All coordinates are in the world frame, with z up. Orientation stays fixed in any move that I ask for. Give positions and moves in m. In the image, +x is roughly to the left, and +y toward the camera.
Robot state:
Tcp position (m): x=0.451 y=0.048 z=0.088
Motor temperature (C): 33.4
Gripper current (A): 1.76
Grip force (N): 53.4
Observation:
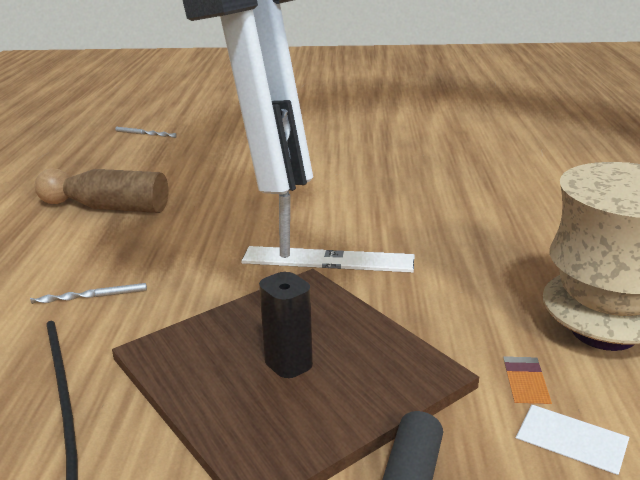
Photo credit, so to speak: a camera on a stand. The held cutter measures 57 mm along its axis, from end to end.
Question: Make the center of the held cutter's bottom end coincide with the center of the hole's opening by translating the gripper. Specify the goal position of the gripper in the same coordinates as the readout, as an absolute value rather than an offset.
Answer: x=0.452 y=0.047 z=0.073
